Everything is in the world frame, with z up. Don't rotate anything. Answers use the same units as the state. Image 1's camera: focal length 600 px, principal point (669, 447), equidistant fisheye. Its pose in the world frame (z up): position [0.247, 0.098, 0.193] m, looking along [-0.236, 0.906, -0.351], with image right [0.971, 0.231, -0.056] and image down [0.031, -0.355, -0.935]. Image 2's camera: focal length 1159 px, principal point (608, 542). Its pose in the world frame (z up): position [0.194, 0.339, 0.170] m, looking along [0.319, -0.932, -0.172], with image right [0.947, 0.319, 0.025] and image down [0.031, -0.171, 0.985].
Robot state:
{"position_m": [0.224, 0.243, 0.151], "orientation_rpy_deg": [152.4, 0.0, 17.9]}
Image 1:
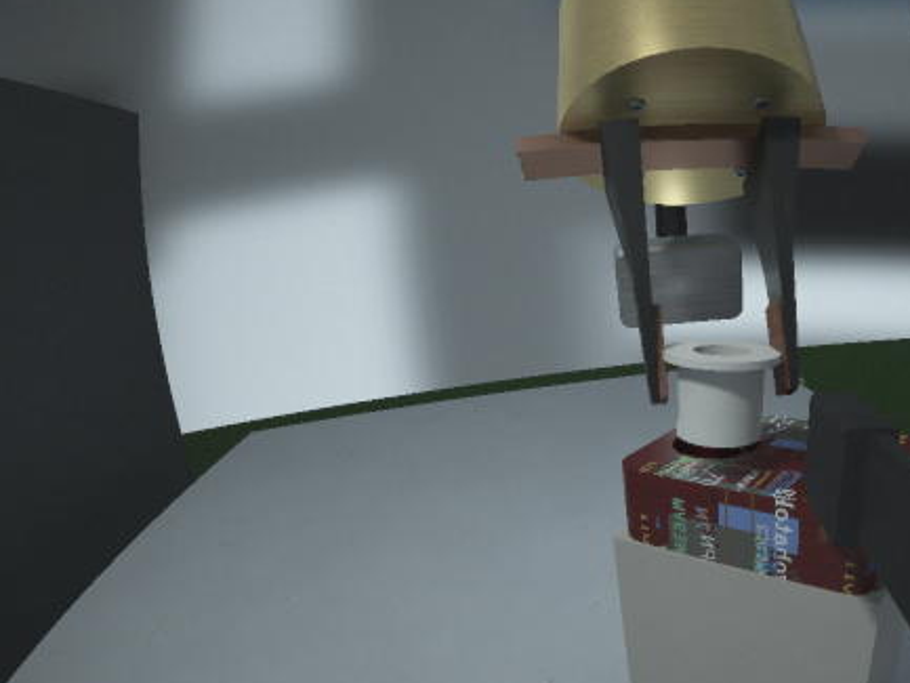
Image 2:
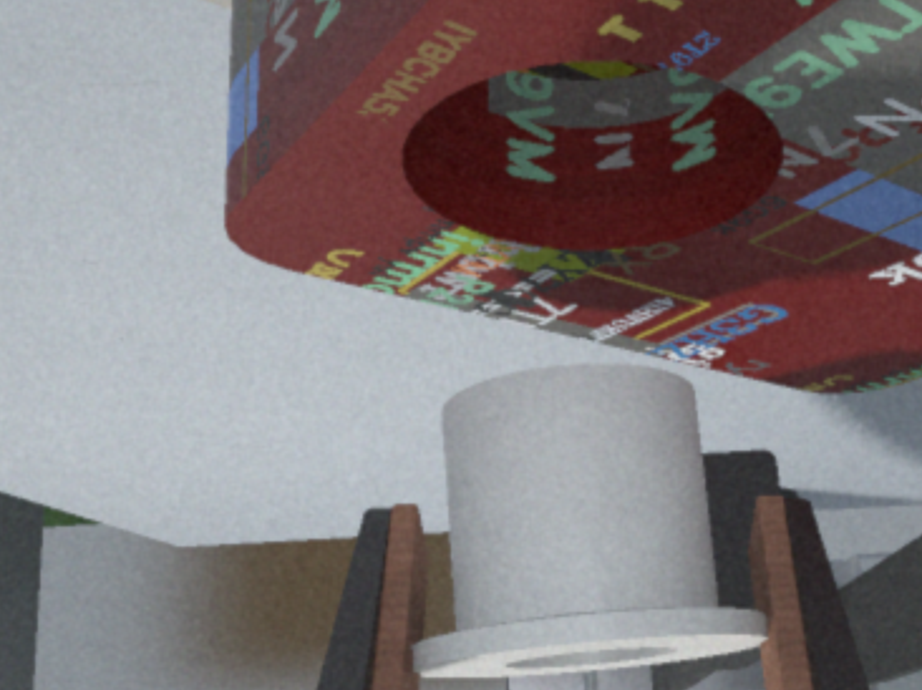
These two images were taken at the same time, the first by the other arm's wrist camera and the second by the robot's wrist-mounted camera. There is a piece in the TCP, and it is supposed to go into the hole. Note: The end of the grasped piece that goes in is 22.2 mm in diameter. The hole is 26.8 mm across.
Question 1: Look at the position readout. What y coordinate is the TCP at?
0.243 m
